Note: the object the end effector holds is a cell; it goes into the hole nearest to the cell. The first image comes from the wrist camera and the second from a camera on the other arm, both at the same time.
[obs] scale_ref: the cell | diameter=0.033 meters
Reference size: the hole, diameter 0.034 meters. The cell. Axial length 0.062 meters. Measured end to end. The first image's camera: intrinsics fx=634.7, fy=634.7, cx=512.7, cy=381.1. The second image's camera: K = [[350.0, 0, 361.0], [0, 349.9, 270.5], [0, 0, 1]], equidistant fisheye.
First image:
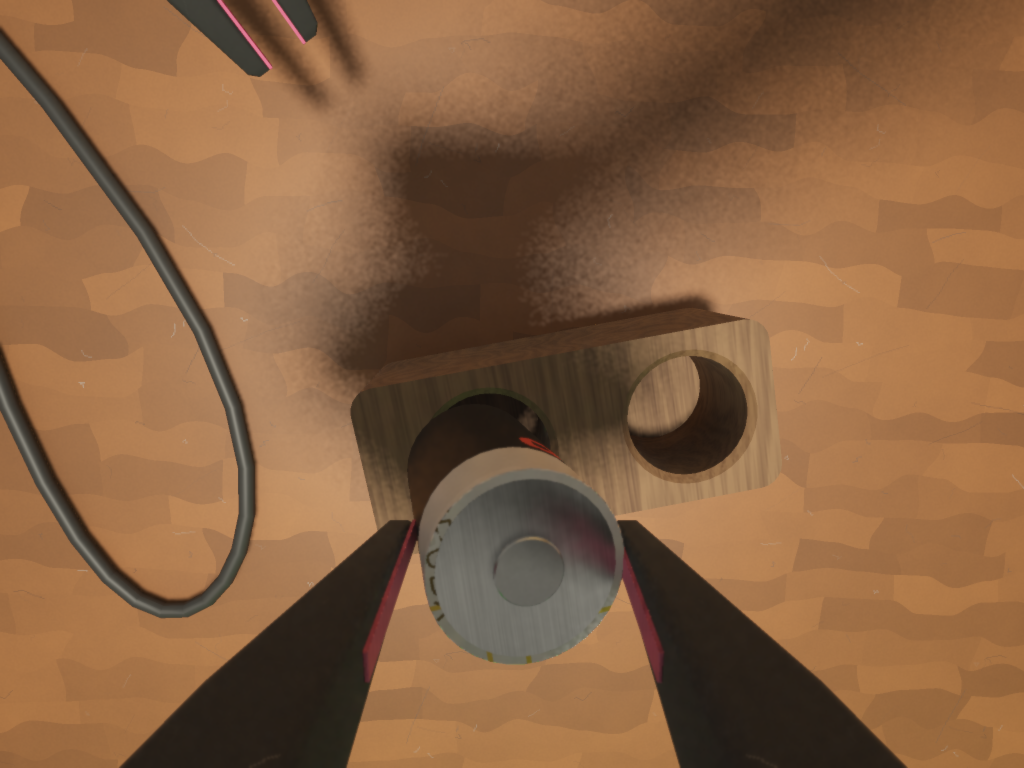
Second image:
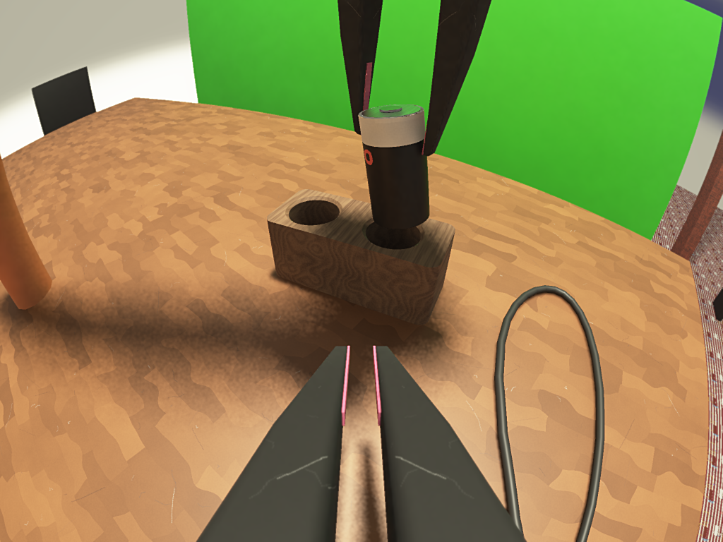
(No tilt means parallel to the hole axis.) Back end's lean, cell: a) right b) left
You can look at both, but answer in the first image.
a

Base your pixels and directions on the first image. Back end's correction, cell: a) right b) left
b

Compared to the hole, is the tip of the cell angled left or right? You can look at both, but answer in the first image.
Left.

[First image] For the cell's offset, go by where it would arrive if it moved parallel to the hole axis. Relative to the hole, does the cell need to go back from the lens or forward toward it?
Back from the lens, 1 mm.

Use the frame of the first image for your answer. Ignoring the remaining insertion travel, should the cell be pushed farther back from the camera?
Yes.

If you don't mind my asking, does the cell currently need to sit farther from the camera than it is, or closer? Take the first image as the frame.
farther

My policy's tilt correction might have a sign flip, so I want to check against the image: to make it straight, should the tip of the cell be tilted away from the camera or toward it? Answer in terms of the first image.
The tip should be tilted toward the camera.

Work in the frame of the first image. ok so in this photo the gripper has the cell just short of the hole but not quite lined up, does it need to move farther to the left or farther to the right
farther to the right

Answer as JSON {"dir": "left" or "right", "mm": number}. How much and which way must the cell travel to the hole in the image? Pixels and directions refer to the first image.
{"dir": "right", "mm": 4}
